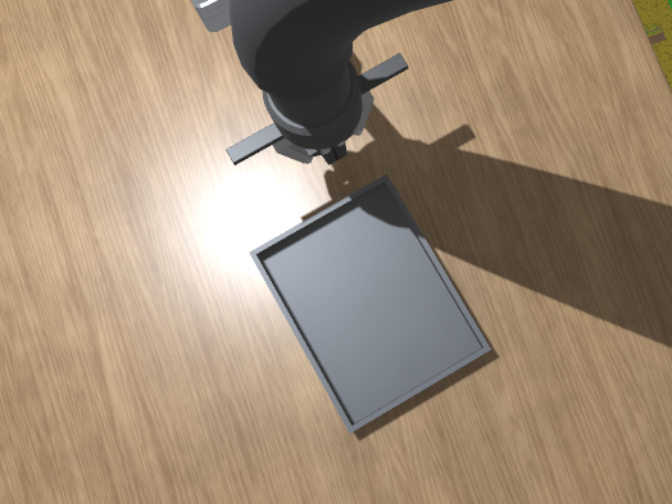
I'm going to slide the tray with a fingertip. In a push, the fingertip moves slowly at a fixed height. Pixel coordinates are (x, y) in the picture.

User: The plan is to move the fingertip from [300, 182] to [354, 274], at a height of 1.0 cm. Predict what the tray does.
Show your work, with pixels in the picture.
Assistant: In the picture, it goes mostly down.
The center of mass is at [369, 301].
The push's line passes through the center of mass.
Pushing down, through the center of mass, slides it with almost no turn.
Answer: It slides along with almost no turn.
